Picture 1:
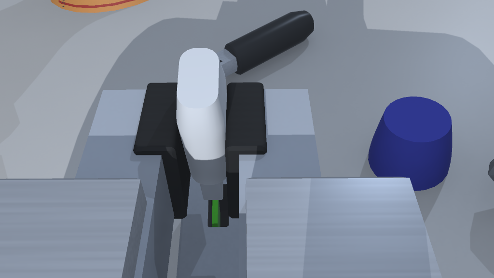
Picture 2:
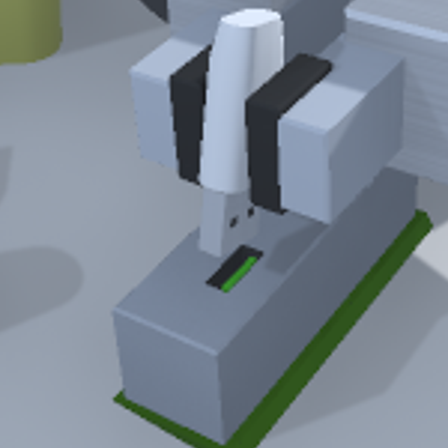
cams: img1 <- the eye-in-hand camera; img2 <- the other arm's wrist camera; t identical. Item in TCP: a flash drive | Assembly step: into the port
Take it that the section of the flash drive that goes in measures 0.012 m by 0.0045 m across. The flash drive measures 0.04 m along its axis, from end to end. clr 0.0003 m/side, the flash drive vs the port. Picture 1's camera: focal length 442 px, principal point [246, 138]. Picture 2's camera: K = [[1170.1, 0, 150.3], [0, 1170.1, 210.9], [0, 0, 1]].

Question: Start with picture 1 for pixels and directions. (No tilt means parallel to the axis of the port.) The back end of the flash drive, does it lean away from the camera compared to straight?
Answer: No
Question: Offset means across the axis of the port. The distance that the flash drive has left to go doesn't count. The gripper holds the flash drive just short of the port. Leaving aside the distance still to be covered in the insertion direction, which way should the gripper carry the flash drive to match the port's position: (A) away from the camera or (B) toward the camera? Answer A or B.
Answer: B
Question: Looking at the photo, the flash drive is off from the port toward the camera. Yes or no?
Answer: No
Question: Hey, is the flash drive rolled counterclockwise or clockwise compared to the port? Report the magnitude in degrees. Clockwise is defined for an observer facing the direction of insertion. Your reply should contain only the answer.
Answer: Clockwise, 1°
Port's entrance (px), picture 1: [218, 204]
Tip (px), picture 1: [213, 176]
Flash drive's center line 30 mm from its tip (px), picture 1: [203, 109]
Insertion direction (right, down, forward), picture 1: [0.01, 0.68, 0.74]
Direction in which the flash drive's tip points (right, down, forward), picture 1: [-0.01, 0.46, 0.89]
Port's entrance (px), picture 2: [235, 267]
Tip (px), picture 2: [228, 242]
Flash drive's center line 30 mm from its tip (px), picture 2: [245, 77]
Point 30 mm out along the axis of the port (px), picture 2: [226, 128]
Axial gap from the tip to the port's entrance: 8 mm
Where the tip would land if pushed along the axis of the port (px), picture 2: [230, 277]
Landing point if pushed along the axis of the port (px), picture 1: [215, 195]
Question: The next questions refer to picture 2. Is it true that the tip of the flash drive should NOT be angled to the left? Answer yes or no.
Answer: yes
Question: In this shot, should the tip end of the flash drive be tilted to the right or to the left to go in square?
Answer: It should be tilted to the right.
